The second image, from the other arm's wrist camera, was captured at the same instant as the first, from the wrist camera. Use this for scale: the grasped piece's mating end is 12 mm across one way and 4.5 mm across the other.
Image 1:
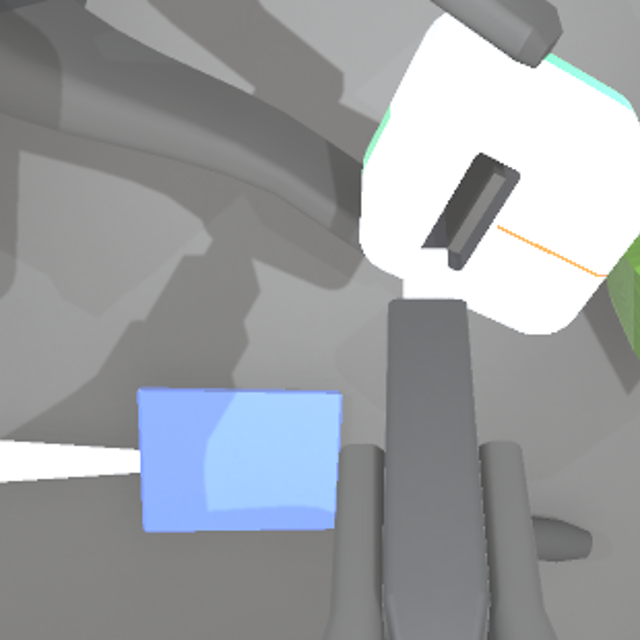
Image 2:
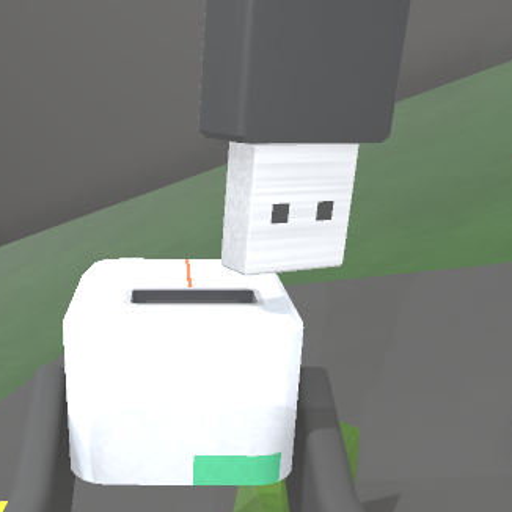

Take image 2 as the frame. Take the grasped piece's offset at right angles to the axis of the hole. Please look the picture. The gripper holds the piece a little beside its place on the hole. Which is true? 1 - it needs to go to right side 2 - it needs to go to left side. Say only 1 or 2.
2
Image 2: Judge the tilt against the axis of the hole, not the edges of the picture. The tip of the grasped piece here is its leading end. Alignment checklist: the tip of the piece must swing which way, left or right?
right
